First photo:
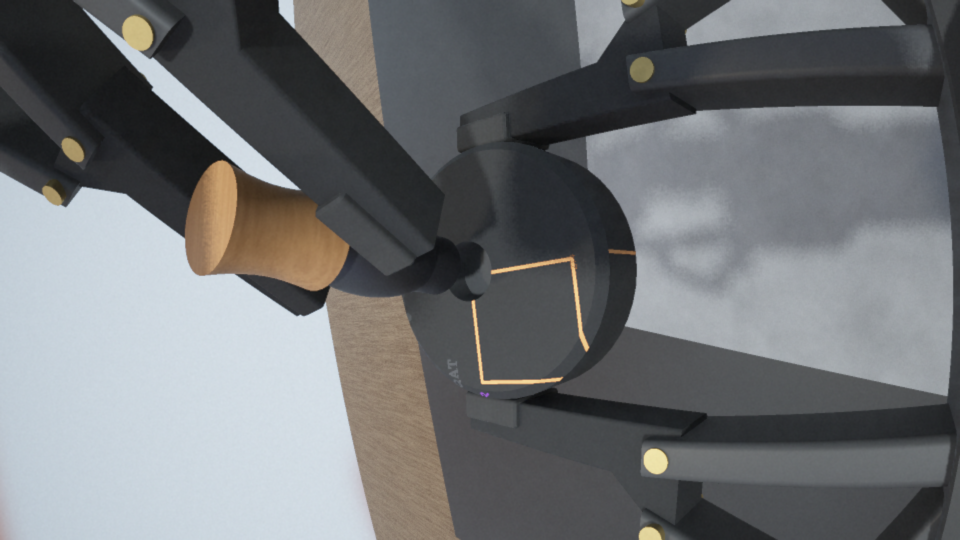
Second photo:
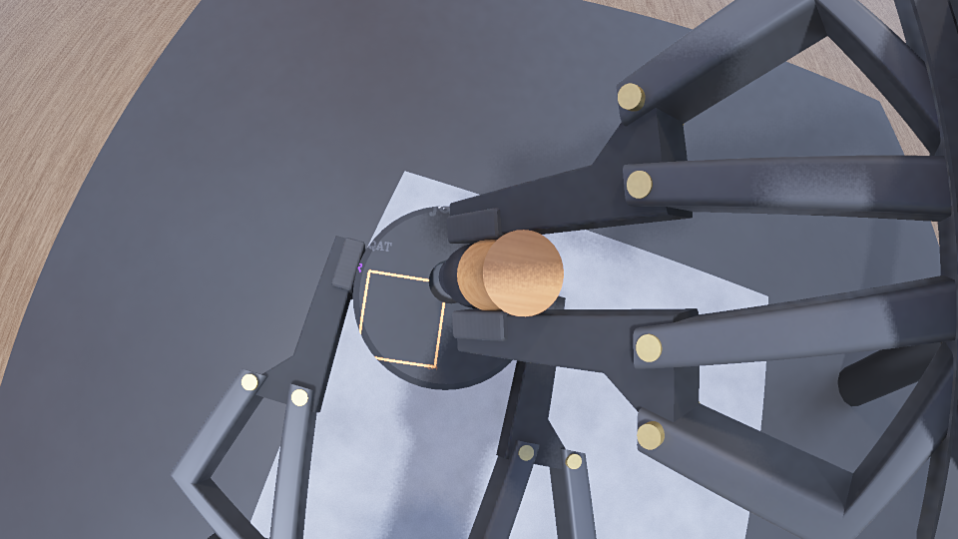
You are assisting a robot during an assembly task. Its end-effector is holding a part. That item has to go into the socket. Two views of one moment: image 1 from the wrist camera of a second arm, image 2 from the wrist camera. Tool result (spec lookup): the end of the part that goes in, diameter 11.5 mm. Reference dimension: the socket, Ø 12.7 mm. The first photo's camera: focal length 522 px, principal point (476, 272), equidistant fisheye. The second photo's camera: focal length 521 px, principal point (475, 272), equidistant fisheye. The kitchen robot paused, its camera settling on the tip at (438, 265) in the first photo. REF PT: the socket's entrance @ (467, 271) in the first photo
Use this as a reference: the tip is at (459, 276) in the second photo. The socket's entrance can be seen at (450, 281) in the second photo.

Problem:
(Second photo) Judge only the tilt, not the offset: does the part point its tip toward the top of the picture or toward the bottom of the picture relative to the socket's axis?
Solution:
Up
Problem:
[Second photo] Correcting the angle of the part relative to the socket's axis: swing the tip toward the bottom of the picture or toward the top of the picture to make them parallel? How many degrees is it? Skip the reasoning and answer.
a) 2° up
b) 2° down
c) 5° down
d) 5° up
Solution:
c
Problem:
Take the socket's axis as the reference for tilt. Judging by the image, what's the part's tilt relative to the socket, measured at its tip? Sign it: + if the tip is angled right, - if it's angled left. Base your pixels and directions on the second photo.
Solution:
-6°
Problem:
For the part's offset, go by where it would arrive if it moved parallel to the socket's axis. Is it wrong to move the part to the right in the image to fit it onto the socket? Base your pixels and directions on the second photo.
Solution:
Yes
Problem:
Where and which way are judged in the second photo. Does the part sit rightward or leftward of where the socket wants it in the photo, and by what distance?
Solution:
Rightward, 1 mm
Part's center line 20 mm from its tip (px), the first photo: (365, 250)
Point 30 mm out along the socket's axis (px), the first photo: (354, 272)
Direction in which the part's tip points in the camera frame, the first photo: [0.57, 0.12, 0.82]
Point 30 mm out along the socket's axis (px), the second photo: (465, 268)
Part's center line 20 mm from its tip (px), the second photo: (479, 275)
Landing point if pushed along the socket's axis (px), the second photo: (455, 279)
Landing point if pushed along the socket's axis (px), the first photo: (464, 265)
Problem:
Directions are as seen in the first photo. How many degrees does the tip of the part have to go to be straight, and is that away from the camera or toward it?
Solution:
3°, toward the camera
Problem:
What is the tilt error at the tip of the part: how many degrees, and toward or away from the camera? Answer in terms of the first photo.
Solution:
3° away from the camera
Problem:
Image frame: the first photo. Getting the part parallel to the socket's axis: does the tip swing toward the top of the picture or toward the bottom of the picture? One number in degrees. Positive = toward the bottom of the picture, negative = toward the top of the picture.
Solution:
-7
